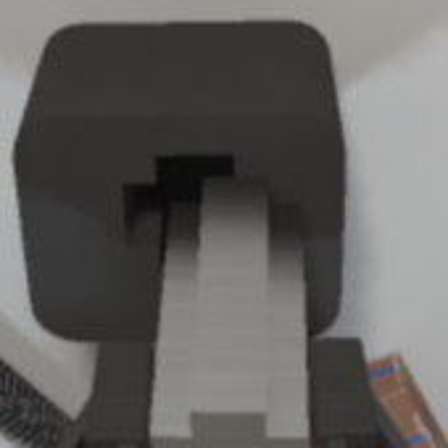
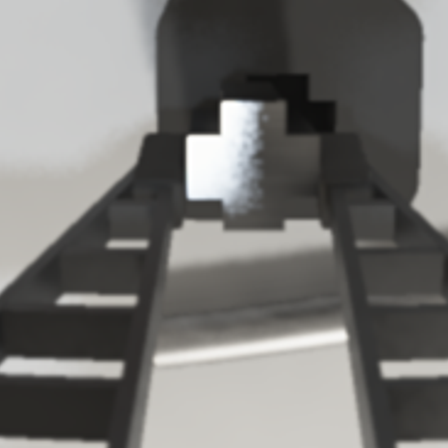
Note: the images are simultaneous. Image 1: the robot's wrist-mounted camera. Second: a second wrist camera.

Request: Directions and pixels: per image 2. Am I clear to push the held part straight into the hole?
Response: Not yet. Swing the held part's rear end 8° down in the image, pivoting on its tip. Shift the held part 6 mm right. Then guide it straight in.
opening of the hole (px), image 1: [195, 215]
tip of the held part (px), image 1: [236, 226]
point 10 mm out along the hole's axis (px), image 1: [194, 254]
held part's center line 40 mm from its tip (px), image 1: [229, 441]
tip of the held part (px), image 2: [244, 133]
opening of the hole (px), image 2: [277, 131]
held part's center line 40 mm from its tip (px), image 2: [253, 164]
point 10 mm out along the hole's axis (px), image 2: [279, 145]
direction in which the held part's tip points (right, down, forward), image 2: [-0.04, 0.00, 1.00]
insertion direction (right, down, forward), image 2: [-0.02, -0.13, 0.99]
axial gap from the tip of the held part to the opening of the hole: 2 mm
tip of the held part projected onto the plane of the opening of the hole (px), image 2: [244, 130]
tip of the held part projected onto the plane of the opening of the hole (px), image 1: [236, 216]
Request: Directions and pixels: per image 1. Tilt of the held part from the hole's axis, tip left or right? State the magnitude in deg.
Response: right, 1°
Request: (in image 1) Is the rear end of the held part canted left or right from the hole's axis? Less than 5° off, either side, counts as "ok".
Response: ok
